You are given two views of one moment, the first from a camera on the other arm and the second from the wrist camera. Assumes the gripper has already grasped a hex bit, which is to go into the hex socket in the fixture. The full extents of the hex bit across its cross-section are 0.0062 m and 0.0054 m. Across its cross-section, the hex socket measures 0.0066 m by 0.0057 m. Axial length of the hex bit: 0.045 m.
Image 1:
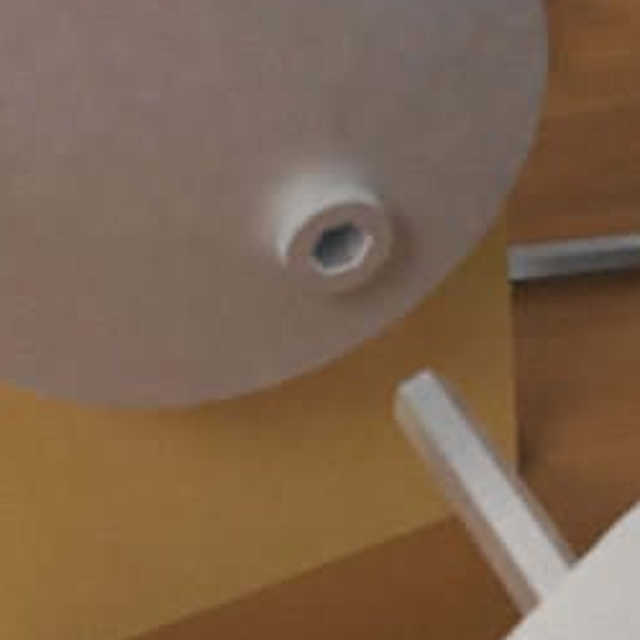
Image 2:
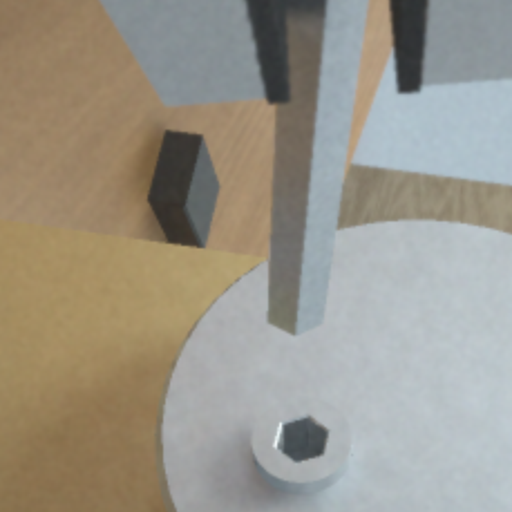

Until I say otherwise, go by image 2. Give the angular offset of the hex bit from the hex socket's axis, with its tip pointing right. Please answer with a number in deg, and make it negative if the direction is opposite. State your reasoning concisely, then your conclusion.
Tip at (294, 312)
30 mm back along its center line: (318, 47)
If it were straight, that would be at (278, 29)
The difference has a component of 39.2 px right
At about 14.7 px/mm, that's 39.2 / 14.7 = 2.7 mm
Its tail end leans asin(2.7 / 30) = 5° that way, so its tip points left
=> -5
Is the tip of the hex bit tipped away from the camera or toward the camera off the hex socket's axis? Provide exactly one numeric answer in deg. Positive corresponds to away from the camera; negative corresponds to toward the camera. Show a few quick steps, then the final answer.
If it were straight, the hex bit would be seen about 40° from end-on
It's seen about 37° from end-on
Its tail end leans 40 - 37 = 3° toward the camera, so its tip points away from the camera
=> +3
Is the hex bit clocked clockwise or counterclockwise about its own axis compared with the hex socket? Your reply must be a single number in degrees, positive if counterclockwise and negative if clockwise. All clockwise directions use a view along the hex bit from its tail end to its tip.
+13
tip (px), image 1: (420, 395)
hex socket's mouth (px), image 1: (339, 248)
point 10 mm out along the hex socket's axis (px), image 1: (371, 306)
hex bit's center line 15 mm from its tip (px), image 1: (486, 492)
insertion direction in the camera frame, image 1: [-0.43, -0.47, 0.77]
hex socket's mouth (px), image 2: (302, 438)
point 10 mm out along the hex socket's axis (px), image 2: (299, 391)
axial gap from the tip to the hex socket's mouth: 23.7 mm
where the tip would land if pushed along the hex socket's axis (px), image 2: (302, 438)
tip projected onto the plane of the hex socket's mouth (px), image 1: (339, 247)
